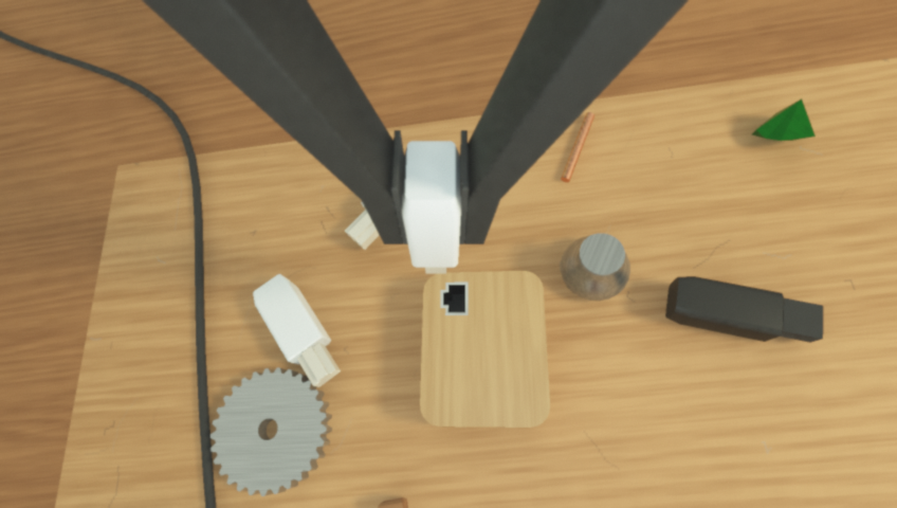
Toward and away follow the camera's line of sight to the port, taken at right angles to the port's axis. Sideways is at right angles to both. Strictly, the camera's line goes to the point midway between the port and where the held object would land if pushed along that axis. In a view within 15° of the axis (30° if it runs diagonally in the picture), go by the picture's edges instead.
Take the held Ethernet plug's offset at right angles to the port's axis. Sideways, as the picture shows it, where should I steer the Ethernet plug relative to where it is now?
Further right

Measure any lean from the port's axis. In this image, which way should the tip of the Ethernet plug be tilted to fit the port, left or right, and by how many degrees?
Right, 7 degrees

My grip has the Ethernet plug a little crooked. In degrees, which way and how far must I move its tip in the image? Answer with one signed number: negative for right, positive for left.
-7°

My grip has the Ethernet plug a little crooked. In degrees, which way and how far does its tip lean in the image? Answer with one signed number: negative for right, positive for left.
7°
